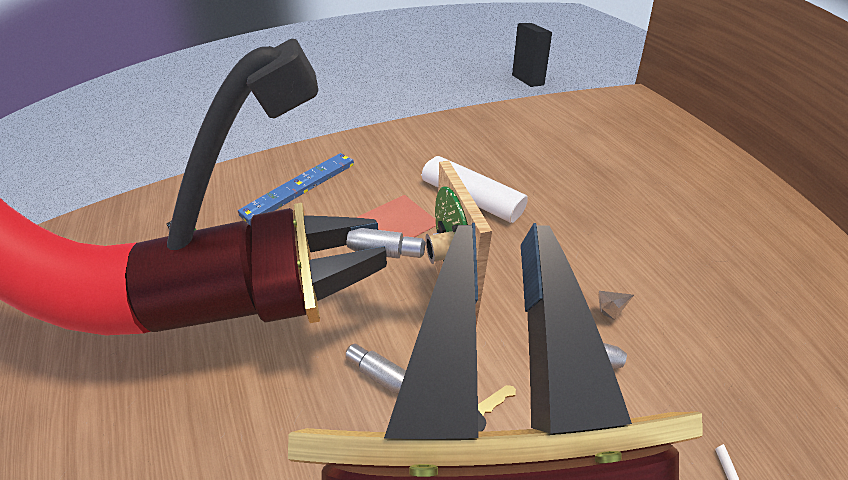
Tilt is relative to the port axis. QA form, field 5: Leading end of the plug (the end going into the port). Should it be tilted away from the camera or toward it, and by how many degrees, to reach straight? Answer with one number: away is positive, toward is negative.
18°

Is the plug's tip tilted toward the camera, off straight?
Yes.

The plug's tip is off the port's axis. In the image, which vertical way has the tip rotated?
Down

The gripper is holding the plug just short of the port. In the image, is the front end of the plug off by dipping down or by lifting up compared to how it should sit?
down

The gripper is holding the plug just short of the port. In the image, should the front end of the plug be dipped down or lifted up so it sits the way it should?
up
